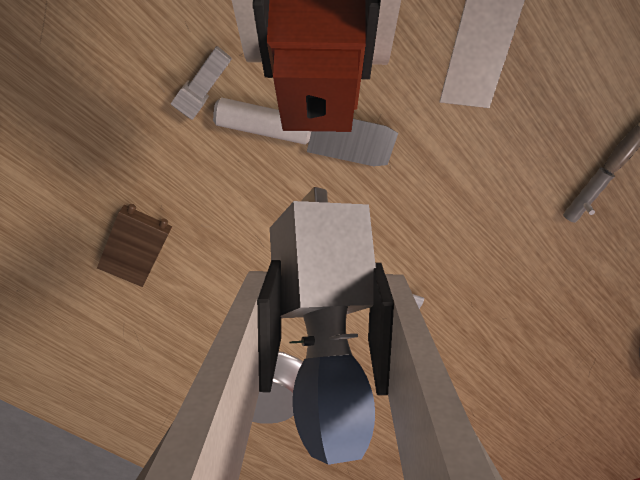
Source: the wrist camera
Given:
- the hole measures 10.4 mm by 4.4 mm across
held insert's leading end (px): (314, 194)
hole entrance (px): (316, 107)
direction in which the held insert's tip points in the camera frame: [-0.08, -0.96, 0.26]
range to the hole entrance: 11.3 cm
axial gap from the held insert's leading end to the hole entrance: 18.7 mm
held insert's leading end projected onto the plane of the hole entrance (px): (316, 121)
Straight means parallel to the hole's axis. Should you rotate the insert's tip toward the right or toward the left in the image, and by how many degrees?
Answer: Toward the right, 6°
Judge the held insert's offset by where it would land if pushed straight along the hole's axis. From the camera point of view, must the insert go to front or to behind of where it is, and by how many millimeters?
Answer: To front, 6.4 mm
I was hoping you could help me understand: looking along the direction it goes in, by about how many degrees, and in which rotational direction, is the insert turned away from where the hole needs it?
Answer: 21° clockwise
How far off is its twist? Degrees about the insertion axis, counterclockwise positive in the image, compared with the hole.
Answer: -21
